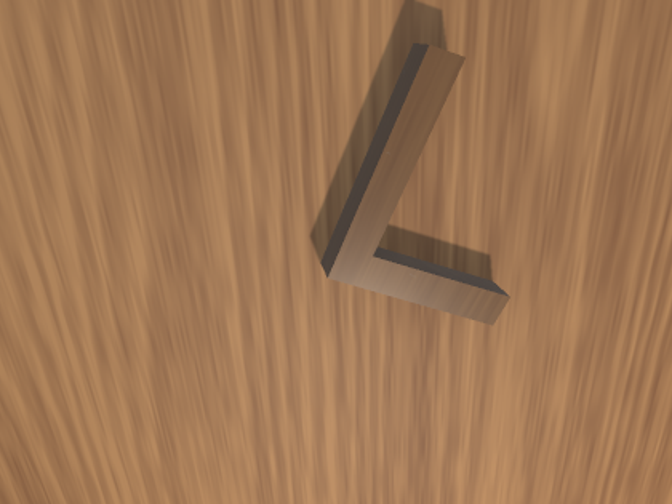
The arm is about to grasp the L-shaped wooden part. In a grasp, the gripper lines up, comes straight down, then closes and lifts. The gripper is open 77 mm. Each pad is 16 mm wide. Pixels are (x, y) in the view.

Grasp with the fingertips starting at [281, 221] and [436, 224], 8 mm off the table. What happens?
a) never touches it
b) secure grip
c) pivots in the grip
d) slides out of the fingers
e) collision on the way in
b
